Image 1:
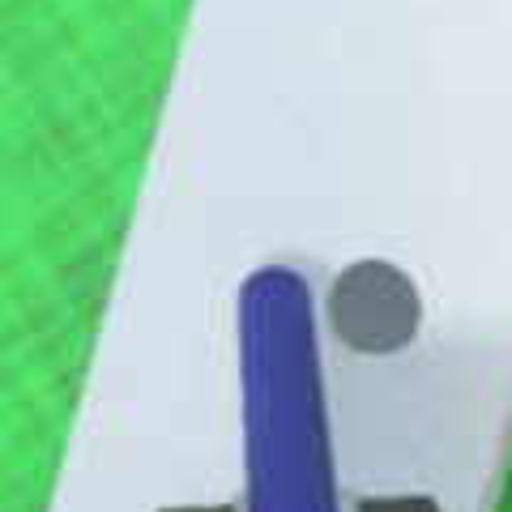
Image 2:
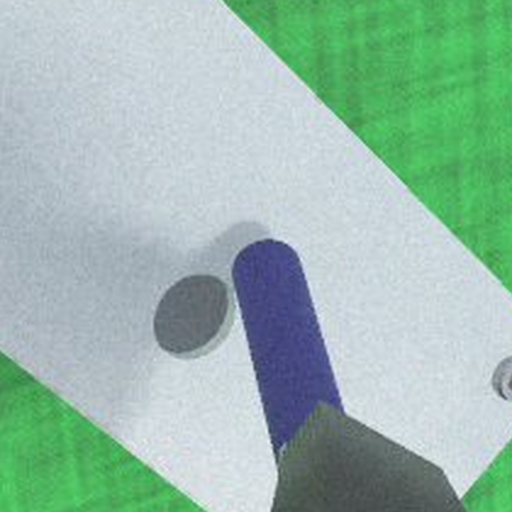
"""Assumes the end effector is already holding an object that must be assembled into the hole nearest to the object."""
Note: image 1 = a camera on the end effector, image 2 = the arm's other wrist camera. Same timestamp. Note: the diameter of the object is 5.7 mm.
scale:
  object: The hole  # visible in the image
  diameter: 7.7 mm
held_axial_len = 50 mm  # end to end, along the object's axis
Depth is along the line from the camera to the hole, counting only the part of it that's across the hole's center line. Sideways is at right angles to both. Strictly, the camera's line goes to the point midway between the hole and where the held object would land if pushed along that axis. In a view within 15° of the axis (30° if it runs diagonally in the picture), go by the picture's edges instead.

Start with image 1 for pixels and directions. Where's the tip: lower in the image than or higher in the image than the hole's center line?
higher

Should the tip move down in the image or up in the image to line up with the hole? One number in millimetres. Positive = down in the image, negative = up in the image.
1.1

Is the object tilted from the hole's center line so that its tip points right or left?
left

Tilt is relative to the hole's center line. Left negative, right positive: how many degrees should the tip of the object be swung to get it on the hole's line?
16°

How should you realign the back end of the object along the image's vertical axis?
Tilt it up

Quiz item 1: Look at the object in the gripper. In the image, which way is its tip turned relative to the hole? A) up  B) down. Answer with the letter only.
A
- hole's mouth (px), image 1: (372, 308)
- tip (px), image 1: (274, 300)
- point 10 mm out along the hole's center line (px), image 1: (345, 327)
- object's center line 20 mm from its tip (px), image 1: (284, 416)
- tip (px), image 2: (266, 270)
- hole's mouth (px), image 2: (195, 317)
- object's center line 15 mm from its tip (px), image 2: (291, 365)
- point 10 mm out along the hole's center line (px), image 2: (250, 362)
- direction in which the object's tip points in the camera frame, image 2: [-0.12, -0.53, 0.84]
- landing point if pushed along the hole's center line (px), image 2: (239, 250)
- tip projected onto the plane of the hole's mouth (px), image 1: (289, 292)
